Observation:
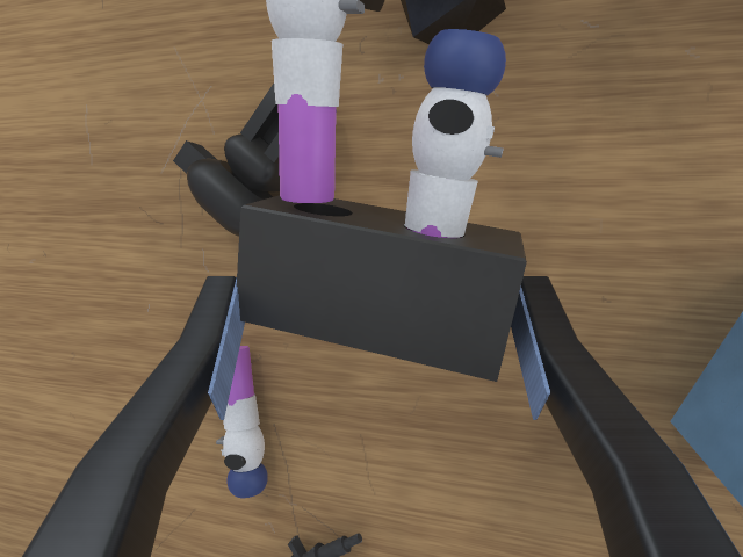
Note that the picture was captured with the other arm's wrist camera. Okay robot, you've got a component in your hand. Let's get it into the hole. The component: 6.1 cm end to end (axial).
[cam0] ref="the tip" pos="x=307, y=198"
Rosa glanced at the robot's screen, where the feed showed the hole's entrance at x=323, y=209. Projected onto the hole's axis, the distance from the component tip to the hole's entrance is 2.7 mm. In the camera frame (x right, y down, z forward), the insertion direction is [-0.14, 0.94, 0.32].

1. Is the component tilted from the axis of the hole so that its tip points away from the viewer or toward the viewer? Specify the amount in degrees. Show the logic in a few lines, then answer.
If it were straight, the component would be seen about 80° from end-on
It's seen about 80° from end-on
Its back end leans 80 - 80 = 0°
So: 0 deg
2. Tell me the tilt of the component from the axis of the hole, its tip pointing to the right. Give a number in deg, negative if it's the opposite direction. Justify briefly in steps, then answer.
Tip at x=307, y=198
30 mm back along its center line: x=307, y=55
If it were straight, that would be at x=321, y=56
The difference has a component of 14.1 px to the left
At about 4.83 px/mm, that's 14.1 / 4.83 = 2.9 mm
Its back end leans asin(2.9 / 30) = 6° that way, so its tip points to the right
So: +6
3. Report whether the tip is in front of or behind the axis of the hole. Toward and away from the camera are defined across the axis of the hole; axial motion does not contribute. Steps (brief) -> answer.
Tip at x=307, y=198, hole at x=323, y=209
Gap along the axis ≈ 2.7 mm
Pushed straight in, it lands at x=306, y=210
Its miss has a component of 3.0 px toward the viewer
Scale that way ≈ 0.8 px/mm
Offset = 3.0 / 0.8 = 3.8 mm
So: in front
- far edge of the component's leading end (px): x=308, y=194
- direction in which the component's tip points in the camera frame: [-0.04, 0.94, 0.33]
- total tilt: 6 deg
